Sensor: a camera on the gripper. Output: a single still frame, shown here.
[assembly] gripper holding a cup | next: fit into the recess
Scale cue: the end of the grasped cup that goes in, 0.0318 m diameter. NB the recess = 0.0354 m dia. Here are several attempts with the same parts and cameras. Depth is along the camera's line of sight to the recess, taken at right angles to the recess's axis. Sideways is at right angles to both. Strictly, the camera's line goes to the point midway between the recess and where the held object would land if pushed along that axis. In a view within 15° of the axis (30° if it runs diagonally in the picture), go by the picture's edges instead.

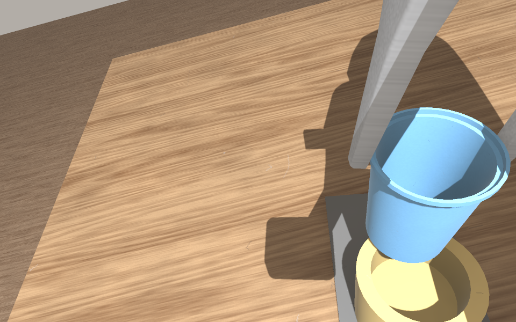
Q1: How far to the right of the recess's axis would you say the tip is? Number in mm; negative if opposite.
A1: -9.6
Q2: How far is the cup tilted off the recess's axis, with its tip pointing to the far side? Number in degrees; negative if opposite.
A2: 3
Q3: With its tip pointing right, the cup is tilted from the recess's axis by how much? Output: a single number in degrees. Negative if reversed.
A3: -4
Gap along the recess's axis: 3.5 mm

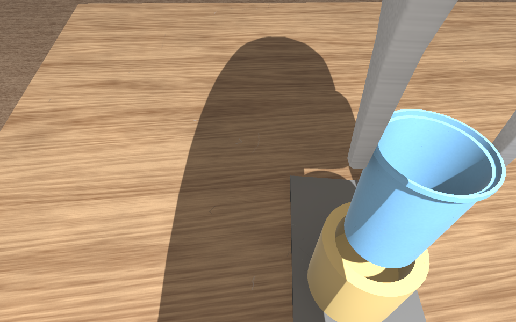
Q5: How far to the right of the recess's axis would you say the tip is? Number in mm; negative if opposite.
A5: 0.0
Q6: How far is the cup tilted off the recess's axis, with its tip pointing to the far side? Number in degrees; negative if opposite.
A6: 0
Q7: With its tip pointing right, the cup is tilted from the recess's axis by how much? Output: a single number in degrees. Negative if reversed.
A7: 0
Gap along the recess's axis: 9.2 mm

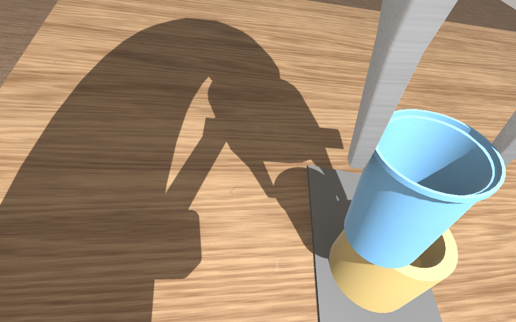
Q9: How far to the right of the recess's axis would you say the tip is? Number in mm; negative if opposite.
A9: -7.3
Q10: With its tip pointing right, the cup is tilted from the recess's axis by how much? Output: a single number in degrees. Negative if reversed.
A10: 6
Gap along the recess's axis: 7.7 mm

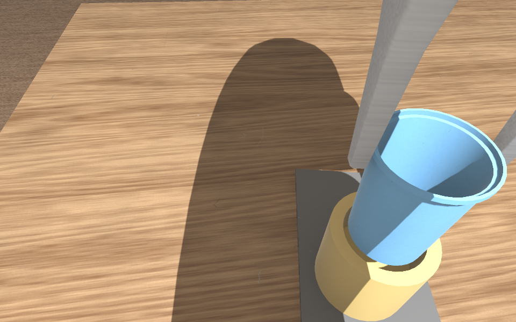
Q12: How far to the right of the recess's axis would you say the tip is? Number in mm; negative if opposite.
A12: -0.1
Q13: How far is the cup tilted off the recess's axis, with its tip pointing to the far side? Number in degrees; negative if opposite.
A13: 3
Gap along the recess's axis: 1.8 mm
